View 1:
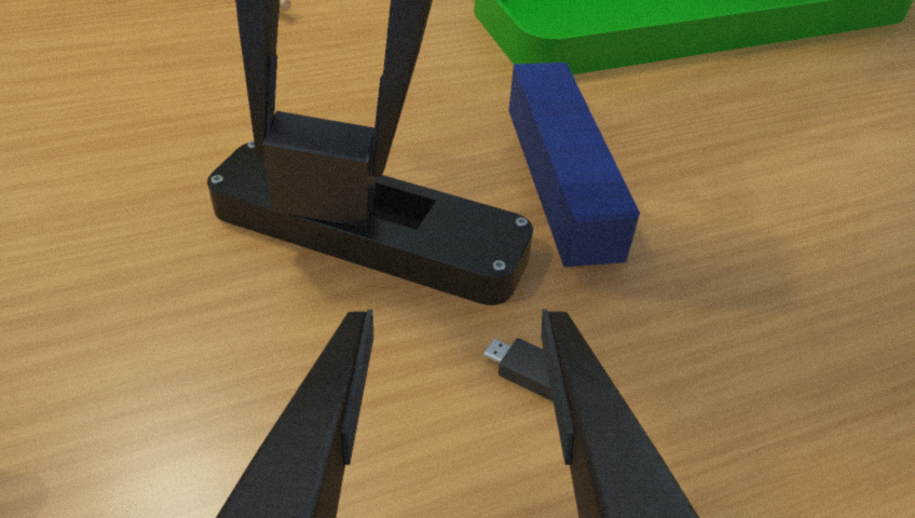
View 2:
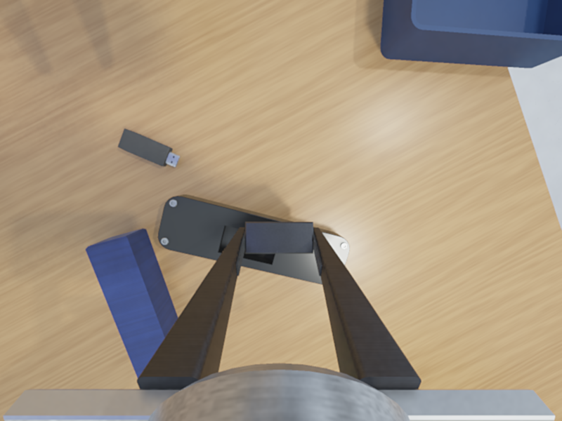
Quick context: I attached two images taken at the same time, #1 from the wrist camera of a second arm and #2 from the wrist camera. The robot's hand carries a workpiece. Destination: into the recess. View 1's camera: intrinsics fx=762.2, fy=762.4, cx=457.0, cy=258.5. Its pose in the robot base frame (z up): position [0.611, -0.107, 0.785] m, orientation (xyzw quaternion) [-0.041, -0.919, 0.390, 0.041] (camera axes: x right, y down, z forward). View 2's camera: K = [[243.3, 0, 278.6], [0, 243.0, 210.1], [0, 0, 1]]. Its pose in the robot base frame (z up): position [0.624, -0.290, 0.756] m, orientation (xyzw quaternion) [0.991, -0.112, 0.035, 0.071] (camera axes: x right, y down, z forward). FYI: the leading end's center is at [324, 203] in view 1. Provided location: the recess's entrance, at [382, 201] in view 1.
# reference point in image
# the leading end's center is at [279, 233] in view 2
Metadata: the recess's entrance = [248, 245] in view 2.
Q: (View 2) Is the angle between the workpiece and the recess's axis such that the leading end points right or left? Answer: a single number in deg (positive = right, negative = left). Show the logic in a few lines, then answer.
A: Leading end at [279, 233]
30 mm back along its center line: [279, 236]
If it were straight, that would be at [283, 246]
The difference has a component of 4.7 px left
At about 1.87 px/mm, that's 4.7 / 1.87 = 2.5 mm
Its rear end leans asin(2.5 / 30) = 5° that way, so its leading end points right
=> 5
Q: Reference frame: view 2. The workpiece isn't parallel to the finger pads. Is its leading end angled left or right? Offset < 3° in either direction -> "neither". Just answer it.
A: neither
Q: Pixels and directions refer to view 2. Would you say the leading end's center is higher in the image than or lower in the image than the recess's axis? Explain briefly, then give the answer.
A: Leading end at [279, 233], recess at [248, 245]
Gap along the axis ≈ 2.9 mm
Pushed straight in, it lands at [278, 232]
Its miss has a component of 12.0 px up in the image
Scale that way ≈ 1.46 px/mm
Offset = 12.0 / 1.46 = 8.2 mm
=> higher
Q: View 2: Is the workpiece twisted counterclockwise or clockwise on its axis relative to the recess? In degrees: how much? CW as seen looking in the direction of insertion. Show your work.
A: Across its leading end, its midline runs from [253, 233] to [304, 233]
Matched to the recess, that would run from [254, 227] to [303, 240]
So it's rolled about 15° counterclockwise
=> 15° counterclockwise
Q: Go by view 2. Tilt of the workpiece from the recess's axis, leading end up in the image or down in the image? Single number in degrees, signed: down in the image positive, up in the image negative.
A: 10
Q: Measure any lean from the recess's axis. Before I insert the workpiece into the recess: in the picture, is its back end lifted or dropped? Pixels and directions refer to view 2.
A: Lifted
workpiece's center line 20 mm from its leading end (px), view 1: [322, 167]
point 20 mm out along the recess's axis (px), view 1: [380, 158]
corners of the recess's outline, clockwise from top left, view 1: [349, 175], [436, 200], [416, 230], [326, 202]
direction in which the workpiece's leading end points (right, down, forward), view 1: [-0.11, 0.58, 0.81]
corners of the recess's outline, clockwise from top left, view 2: [224, 225], [279, 238], [272, 265], [217, 252]
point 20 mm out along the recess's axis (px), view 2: [247, 255]
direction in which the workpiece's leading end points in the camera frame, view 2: [0.00, 0.04, 1.00]
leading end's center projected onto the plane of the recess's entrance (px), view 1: [325, 209]
